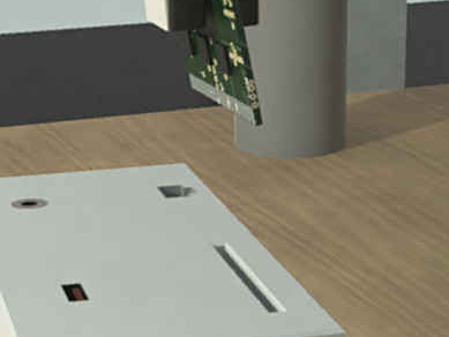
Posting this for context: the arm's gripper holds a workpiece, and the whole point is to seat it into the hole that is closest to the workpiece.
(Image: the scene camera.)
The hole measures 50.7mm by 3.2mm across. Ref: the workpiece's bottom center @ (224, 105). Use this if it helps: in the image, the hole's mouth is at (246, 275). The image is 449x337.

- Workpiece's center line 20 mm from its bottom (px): (207, 20)
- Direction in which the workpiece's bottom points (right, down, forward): [0.19, 0.93, 0.32]
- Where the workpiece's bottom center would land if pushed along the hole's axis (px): (226, 277)
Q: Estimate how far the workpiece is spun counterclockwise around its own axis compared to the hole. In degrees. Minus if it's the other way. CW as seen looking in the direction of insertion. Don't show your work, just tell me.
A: 3
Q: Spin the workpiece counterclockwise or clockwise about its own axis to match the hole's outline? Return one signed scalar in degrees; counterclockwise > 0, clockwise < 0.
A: -3
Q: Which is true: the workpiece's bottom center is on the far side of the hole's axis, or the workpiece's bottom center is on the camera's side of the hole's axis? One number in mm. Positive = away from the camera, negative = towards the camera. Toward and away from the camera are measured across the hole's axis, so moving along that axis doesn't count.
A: -1.2
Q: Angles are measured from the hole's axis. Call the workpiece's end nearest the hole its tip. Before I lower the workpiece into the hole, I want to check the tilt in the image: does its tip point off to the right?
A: Yes
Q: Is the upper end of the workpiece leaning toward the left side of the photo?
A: Yes
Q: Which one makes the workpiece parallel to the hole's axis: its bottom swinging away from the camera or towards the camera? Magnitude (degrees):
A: Towards, 2°
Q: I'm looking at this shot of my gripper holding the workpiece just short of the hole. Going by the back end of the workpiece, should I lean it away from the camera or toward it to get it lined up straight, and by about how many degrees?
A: Away from the camera, 2°
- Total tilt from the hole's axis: 11°
